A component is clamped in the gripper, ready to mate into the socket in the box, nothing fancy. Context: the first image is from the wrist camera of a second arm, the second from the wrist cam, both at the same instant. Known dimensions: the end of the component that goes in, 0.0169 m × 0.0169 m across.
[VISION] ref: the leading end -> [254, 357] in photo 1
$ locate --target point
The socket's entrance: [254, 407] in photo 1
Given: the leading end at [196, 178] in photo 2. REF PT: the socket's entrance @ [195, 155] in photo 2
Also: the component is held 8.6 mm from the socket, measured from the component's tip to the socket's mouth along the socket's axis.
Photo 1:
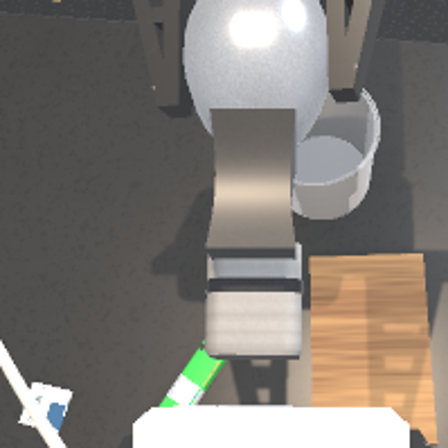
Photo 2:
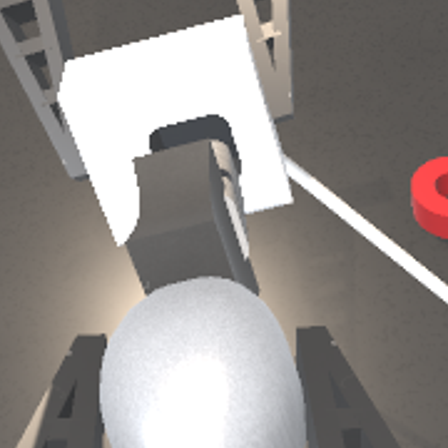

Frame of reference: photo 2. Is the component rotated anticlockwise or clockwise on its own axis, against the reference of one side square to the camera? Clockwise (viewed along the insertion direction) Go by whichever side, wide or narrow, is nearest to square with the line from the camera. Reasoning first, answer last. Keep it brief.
Across its leading end, its midline runs from [159, 187] to [234, 168]
Square to the camera, that would run from [157, 179] to [235, 176]
So it's rolled about 14° anticlockwise
=> anticlockwise
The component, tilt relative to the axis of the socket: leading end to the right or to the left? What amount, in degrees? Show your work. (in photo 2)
Leading end at [196, 178]
50 mm back along its center line: [202, 360]
If it were straight, that would be at [202, 359]
The difference has a component of 0.4 px to the right
At about 6.37 px/mm, that's 0.4 / 6.37 = 0.1 mm
Its back end leans asin(0.1 / 50) = 0° that way
=> 0 deg
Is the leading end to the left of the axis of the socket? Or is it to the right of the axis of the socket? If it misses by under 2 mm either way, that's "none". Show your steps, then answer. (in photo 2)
Leading end at [196, 178], socket at [195, 155]
Gap along the axis ≈ 8.6 mm
Pushed straight in, it lands at [195, 155]
Its miss has a component of 0.1 px to the right
Scale that way ≈ 4.63 px/mm
Offset = 0.1 / 4.63 = 0.0 mm
=> none
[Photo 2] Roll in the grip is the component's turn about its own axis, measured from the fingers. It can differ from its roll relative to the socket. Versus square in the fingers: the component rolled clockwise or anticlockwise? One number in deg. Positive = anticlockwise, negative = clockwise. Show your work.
Across its leading end, its midline runs from [159, 187] to [234, 168]
Square in the fingers, that would run from [157, 179] to [235, 176]
So it's rolled about 15° anticlockwise
=> 15
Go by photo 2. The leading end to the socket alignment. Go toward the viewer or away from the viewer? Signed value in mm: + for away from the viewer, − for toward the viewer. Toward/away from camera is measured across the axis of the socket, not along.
-0.1
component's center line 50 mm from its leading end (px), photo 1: [258, 95]
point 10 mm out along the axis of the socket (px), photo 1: [255, 349]
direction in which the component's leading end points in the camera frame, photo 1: [0.00, 0.96, -0.27]
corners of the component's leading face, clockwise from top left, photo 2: [148, 156], [223, 137], [243, 199], [170, 217]
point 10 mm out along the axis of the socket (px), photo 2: [196, 181]
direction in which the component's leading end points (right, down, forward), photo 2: [-0.03, -0.43, 0.90]
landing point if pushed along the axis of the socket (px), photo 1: [254, 407]
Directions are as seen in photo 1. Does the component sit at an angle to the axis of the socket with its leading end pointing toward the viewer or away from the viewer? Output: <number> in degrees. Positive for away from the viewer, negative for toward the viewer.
0
